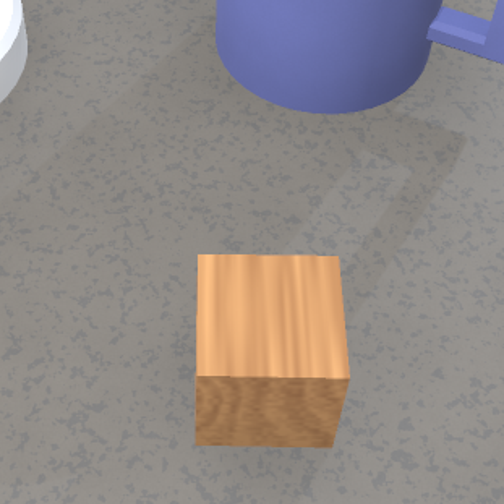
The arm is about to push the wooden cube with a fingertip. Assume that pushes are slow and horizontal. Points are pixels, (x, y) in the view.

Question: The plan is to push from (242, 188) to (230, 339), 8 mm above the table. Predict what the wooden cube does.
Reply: It slides, and turns counterclockwise by about 10° (seen from above).
